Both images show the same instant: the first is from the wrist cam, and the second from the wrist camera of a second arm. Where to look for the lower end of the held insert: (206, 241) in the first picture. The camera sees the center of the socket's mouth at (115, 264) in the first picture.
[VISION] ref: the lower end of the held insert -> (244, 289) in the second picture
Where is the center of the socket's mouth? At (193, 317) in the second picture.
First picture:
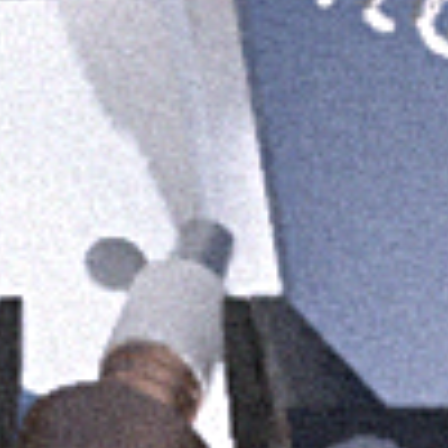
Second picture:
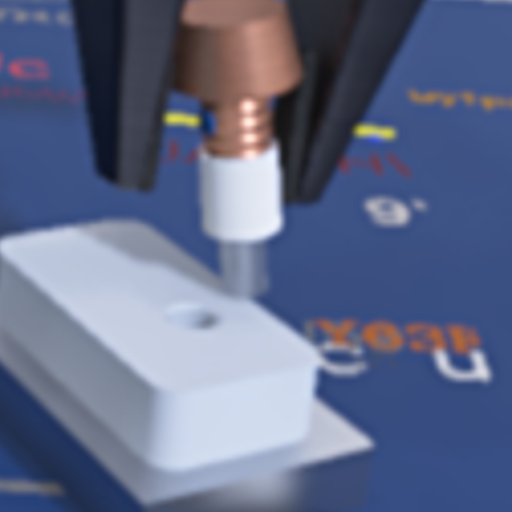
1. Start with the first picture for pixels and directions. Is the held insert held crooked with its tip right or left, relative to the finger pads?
Right
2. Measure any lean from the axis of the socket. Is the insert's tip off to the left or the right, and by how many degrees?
The right, 8.0°
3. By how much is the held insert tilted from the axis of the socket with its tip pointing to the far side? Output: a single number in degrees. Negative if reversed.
1.1
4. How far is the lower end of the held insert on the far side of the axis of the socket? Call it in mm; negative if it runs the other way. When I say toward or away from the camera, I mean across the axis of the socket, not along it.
-6.4
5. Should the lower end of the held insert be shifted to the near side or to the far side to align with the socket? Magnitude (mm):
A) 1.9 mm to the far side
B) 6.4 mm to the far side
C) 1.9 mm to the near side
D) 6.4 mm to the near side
B
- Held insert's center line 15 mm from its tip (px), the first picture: (168, 340)
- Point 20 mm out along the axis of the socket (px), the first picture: (80, 412)
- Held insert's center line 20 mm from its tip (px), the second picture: (237, 154)
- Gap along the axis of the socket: 0.8 mm
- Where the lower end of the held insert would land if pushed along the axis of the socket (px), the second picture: (244, 294)
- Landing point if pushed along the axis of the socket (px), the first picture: (207, 236)
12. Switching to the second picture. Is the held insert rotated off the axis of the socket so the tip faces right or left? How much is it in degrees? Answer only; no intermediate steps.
Right, 7.9°
